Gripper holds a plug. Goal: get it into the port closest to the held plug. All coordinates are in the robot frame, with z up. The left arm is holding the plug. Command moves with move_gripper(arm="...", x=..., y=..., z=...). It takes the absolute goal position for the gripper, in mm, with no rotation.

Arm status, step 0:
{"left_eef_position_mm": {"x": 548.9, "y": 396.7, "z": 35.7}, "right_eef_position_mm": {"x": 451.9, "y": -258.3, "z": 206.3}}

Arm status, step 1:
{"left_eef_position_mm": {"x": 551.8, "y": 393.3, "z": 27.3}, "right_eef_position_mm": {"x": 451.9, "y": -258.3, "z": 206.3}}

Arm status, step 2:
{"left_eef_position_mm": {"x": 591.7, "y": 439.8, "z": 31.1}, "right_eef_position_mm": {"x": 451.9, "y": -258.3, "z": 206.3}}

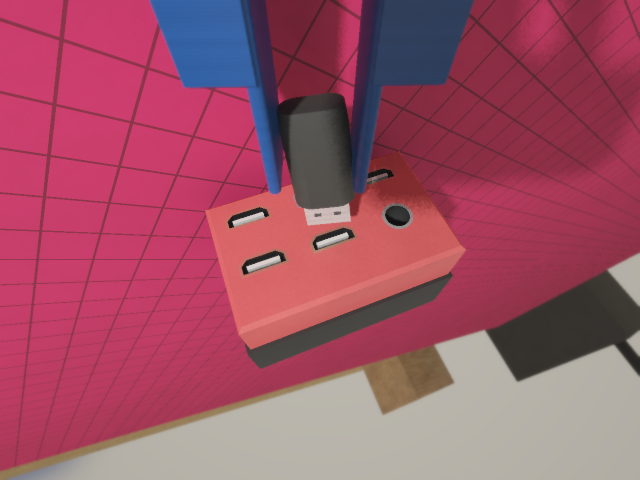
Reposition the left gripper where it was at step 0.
move_gripper(arm="left", x=548.9, y=396.7, z=35.7)

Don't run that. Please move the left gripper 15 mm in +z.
move_gripper(arm="left", x=591.7, y=439.8, z=46.1)
